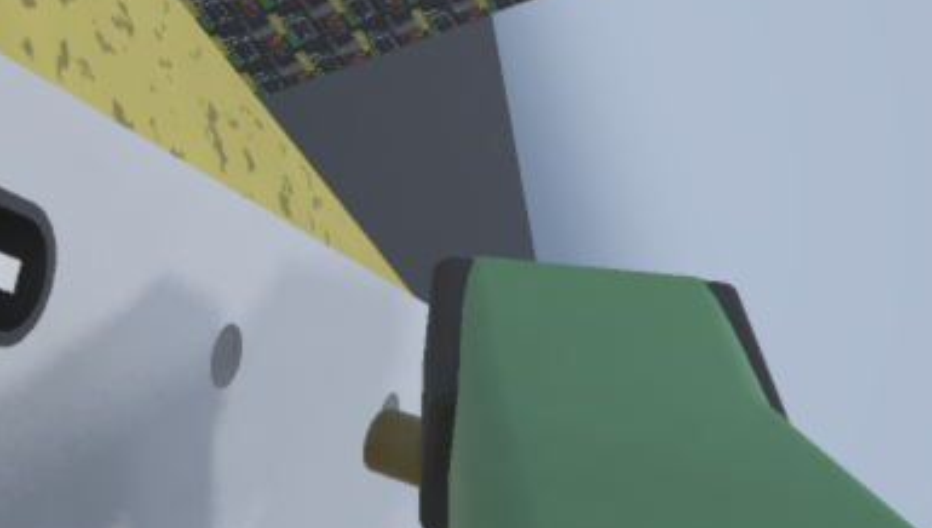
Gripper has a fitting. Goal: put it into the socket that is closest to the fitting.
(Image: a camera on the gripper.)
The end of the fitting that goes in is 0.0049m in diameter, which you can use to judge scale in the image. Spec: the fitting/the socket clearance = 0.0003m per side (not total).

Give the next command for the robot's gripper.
Swing the fitting's rear end 6° toward the top of the picture and 3° further from the camera, pivoting on its tip. Shift the fitting 3.8 mm toward the top of the picture and 9.9 mm further from the camera. Then push it straight in.

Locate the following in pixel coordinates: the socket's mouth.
(226, 356)

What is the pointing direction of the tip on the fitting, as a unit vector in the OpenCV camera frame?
[-0.86, -0.24, 0.45]

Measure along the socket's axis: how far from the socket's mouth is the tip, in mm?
18.4 mm
